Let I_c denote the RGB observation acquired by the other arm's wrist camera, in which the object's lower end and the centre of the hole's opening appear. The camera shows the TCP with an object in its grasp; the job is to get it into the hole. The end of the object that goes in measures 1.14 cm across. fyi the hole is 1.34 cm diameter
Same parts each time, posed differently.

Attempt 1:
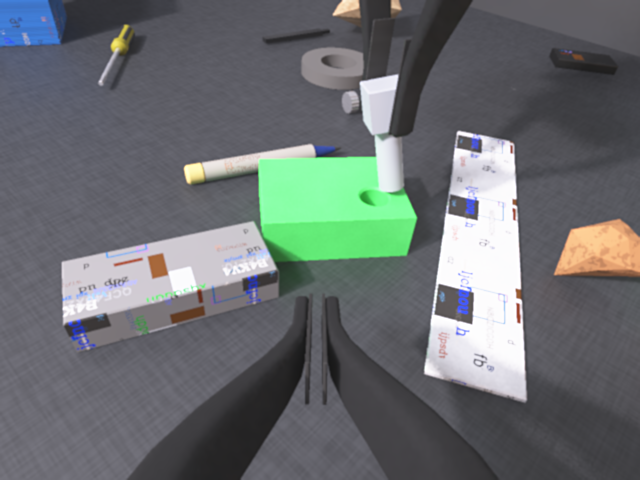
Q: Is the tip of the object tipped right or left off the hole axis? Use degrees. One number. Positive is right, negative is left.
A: 14
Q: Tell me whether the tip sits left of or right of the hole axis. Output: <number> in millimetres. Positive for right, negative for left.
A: 6.7
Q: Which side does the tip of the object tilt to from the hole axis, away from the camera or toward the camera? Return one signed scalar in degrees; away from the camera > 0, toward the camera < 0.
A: -5
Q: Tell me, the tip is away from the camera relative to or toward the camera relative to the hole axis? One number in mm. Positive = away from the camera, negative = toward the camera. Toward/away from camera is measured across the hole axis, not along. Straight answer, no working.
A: 5.2

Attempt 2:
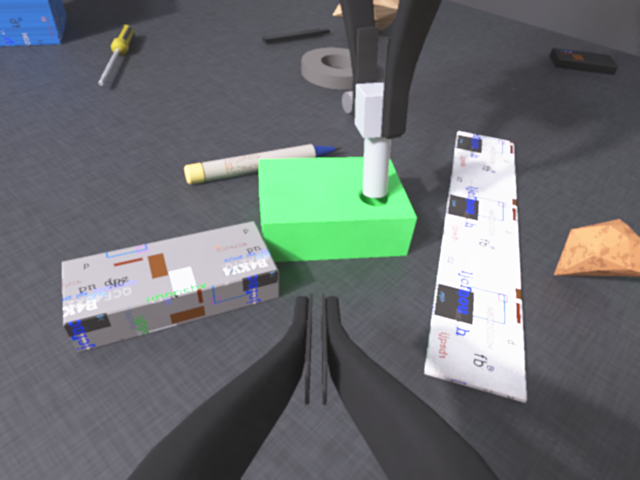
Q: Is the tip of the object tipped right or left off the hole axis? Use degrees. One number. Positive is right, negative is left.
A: 6
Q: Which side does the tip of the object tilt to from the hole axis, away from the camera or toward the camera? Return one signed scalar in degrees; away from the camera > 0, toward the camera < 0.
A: -8
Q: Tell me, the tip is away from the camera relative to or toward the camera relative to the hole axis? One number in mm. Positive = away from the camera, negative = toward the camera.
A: 2.0
